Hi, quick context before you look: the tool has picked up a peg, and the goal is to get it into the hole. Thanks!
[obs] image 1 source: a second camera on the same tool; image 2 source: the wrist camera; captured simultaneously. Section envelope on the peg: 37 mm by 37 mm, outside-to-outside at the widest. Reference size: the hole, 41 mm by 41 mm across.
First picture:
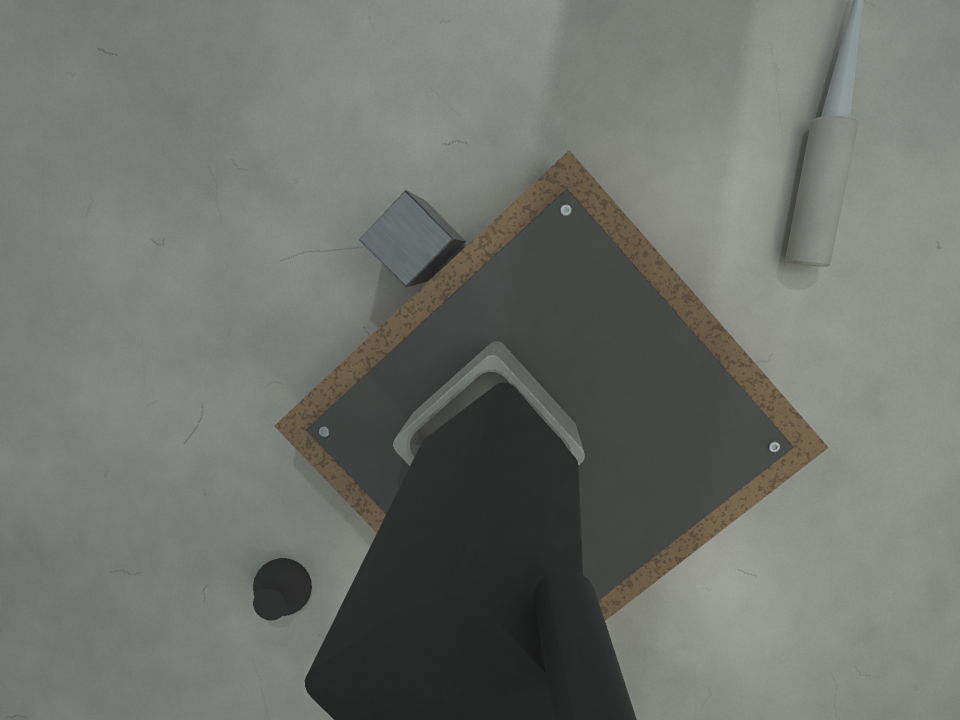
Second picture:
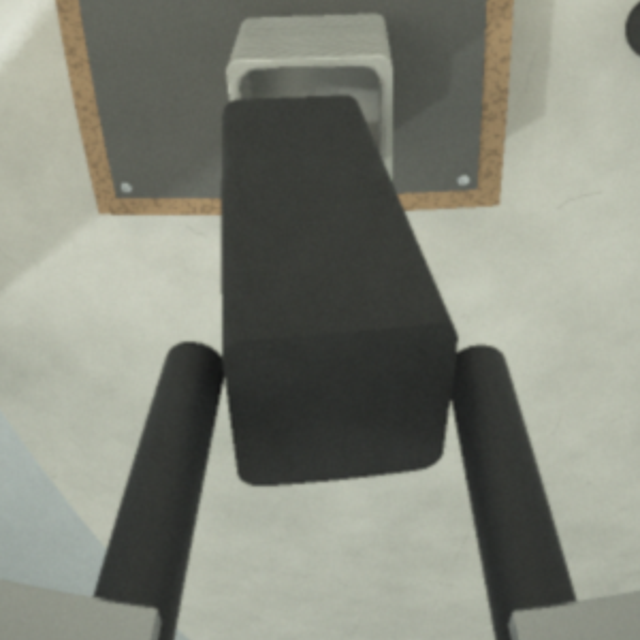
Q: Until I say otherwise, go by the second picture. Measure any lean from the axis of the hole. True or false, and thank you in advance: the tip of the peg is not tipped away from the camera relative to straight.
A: False
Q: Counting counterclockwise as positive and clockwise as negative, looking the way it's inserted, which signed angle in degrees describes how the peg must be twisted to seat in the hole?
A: 3°
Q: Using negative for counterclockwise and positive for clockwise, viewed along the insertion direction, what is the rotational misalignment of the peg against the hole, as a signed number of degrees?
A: +3°
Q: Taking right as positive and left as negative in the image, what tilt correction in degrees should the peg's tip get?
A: 7°
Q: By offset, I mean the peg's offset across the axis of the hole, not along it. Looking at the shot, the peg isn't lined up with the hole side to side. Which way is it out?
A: Left
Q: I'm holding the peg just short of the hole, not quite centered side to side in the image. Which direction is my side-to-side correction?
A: Rightward.
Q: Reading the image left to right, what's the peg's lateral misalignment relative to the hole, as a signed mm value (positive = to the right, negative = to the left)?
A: -5 mm
